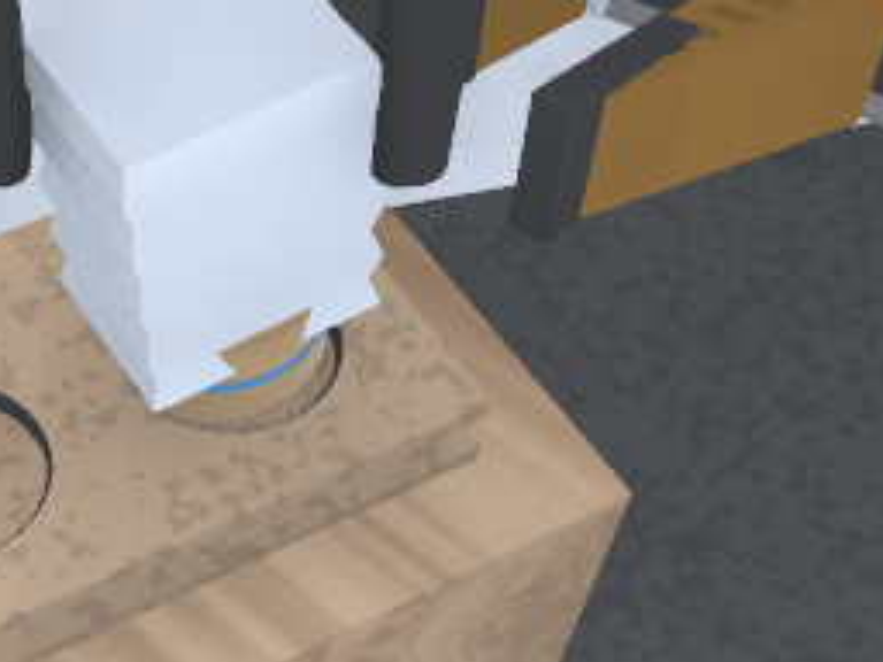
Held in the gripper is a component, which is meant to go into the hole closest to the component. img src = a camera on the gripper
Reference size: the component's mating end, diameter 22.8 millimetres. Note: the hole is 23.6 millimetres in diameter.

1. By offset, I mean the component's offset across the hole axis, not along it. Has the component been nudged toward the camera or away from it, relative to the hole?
Toward it
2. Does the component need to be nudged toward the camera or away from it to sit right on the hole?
Away from it
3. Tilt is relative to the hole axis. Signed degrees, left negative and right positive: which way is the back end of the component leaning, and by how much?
-4.5°
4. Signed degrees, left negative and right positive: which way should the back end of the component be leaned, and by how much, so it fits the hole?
+4.5°
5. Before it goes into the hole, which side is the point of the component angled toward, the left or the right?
It's angled toward the right.
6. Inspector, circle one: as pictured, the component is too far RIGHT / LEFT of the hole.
Left
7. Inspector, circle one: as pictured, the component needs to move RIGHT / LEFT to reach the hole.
Right
